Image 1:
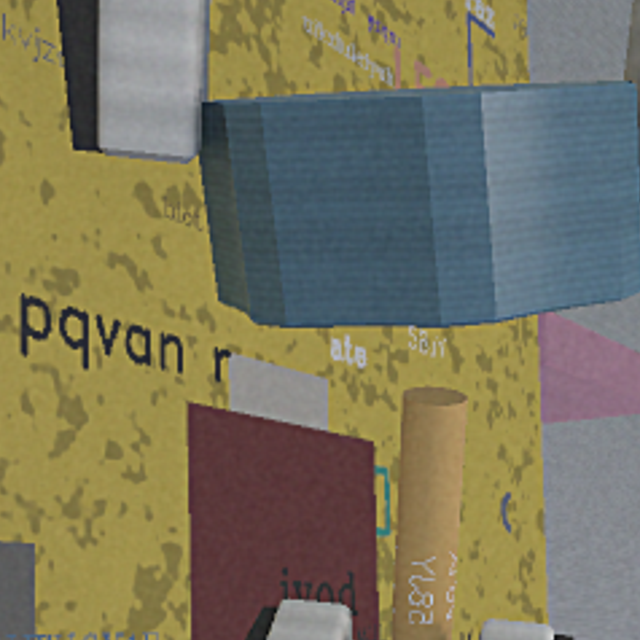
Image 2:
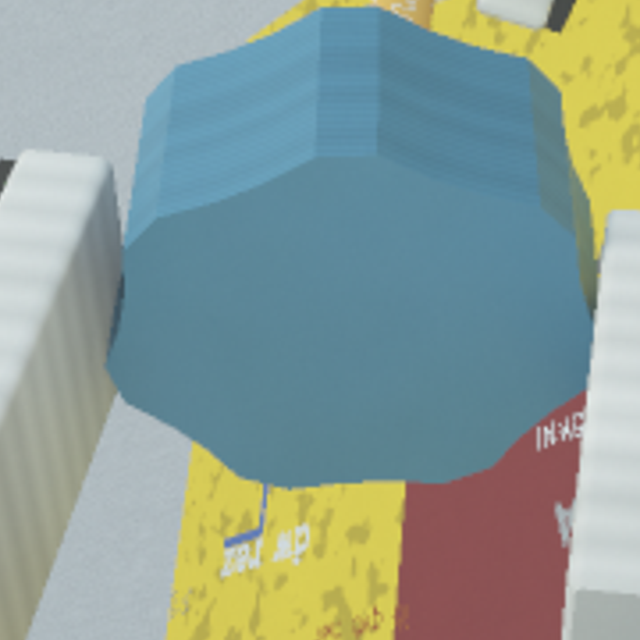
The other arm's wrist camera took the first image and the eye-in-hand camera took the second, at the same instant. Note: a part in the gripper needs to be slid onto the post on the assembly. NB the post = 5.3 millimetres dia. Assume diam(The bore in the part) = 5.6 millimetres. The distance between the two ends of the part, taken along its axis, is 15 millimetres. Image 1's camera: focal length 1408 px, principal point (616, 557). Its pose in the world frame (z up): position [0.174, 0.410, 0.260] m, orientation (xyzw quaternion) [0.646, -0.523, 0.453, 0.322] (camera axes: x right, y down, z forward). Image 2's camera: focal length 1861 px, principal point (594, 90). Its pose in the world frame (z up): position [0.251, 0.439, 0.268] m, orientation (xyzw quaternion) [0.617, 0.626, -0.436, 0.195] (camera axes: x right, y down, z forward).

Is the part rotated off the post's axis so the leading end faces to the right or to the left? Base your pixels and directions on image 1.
right
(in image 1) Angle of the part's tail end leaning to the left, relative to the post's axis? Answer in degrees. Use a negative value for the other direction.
8
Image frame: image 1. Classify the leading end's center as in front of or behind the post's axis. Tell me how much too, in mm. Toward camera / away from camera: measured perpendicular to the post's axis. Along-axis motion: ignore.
in front, 3.8 mm
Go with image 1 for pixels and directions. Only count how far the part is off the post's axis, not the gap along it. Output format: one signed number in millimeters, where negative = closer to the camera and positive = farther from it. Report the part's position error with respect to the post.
-3.8
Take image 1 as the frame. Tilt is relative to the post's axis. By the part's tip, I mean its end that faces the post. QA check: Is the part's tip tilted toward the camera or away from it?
The tip is tilted 4° toward the camera.
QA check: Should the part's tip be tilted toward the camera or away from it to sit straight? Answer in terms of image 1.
The tip should be tilted 4° away from the camera.
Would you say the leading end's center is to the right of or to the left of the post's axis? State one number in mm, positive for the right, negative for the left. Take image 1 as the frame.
-0.2
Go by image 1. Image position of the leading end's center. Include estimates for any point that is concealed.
(438, 291)
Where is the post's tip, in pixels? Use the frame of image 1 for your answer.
(435, 395)
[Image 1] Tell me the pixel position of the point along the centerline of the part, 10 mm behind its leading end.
(427, 156)
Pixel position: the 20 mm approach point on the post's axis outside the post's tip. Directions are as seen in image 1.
(449, 145)
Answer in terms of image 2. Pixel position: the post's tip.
(370, 144)
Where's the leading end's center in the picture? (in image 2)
(360, 184)
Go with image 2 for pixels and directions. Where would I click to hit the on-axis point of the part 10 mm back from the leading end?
(358, 287)
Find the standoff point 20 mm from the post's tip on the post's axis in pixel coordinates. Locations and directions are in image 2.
(329, 322)
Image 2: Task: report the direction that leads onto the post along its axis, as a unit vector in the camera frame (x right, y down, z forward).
[0.04, -0.59, 0.81]
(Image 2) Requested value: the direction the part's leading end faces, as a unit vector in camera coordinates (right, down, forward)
[-0.08, -0.66, 0.75]
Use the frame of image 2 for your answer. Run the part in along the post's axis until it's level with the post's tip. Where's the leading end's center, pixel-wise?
(378, 105)
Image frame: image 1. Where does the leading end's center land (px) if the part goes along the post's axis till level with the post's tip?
(431, 409)
